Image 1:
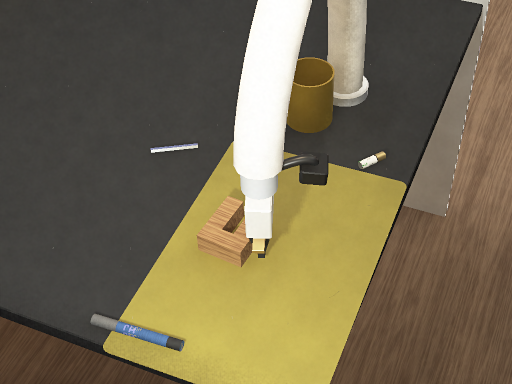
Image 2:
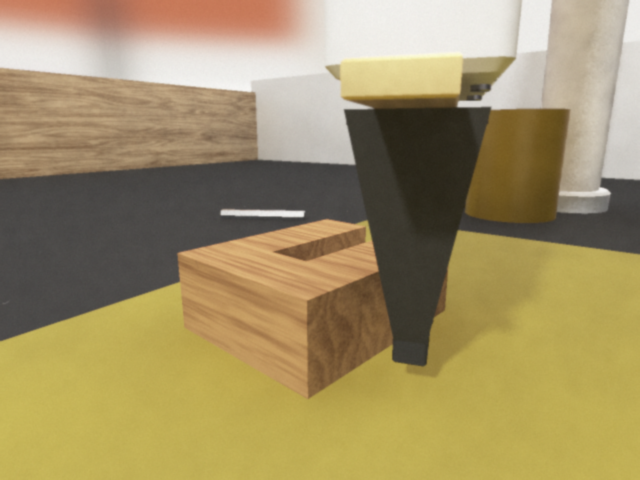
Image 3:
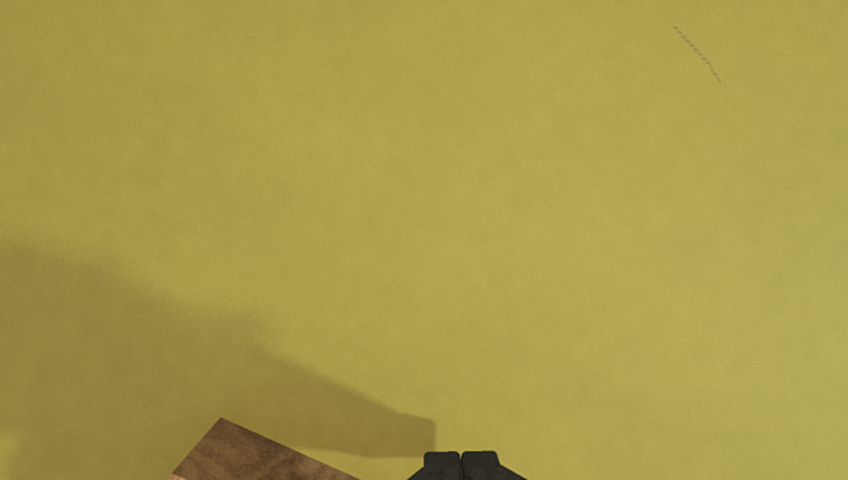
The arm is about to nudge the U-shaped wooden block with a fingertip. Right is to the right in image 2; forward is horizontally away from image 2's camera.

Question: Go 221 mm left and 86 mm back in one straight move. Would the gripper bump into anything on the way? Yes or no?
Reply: Yes
